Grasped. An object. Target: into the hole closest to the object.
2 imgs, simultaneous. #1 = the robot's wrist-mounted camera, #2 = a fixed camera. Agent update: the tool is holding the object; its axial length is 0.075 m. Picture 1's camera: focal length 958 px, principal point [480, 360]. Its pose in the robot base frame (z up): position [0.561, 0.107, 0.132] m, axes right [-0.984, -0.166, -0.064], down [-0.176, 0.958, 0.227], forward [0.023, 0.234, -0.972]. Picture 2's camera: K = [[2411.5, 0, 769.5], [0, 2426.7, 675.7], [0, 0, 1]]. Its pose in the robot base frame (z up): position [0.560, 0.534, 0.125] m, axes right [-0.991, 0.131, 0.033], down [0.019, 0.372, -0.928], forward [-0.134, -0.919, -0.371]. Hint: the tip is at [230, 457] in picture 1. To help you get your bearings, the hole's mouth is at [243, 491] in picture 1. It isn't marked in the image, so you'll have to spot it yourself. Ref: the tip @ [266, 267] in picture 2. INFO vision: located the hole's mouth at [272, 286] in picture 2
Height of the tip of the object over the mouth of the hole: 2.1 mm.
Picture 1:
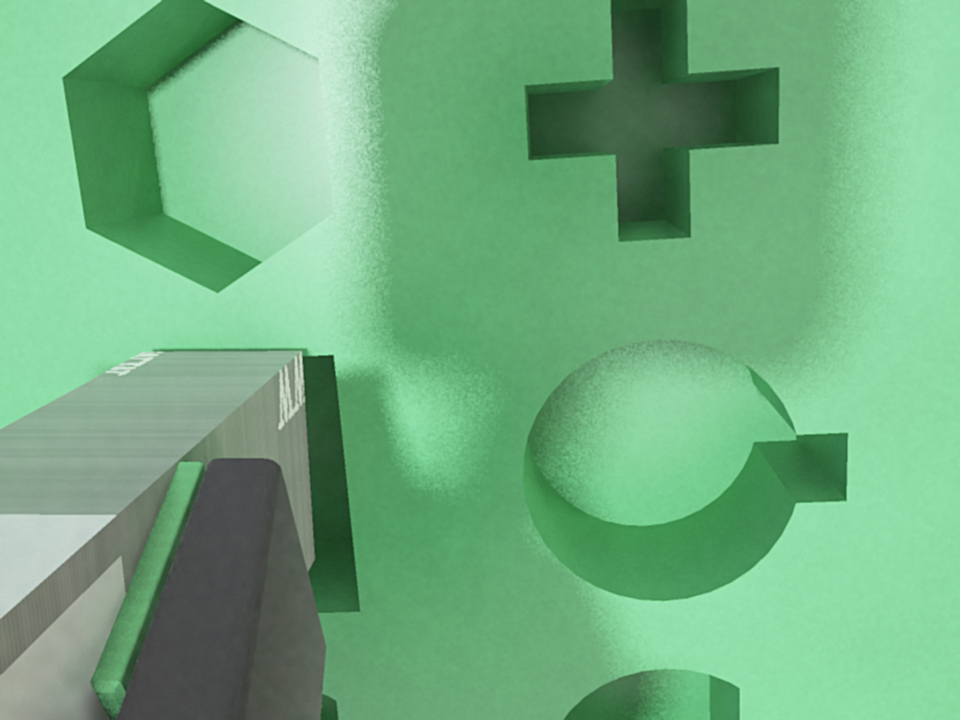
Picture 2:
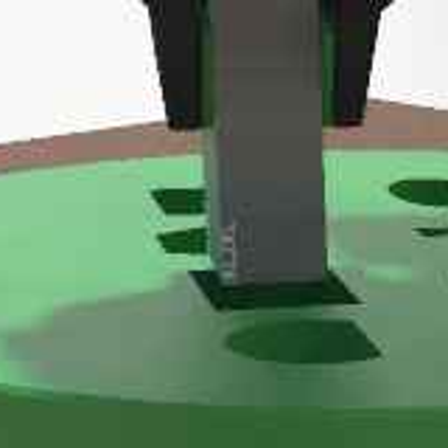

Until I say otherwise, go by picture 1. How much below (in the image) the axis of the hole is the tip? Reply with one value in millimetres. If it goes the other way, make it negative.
-4.5
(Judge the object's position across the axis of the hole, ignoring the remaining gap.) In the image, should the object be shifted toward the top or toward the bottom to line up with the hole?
Toward the bottom
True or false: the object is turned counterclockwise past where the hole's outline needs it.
False
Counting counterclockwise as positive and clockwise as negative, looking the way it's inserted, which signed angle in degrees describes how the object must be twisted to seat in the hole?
3°
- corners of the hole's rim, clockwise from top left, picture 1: [120, 365], [334, 354], [360, 611], [159, 617]
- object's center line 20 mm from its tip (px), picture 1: [154, 535]
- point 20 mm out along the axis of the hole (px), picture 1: [172, 575]
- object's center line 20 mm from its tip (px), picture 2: [261, 141]
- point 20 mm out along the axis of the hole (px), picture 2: [267, 159]
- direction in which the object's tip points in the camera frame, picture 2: [-0.03, 0.93, 0.37]
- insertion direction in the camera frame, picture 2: [-0.03, 0.93, 0.37]
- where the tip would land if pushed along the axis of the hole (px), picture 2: [267, 280]
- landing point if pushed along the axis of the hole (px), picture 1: [237, 450]
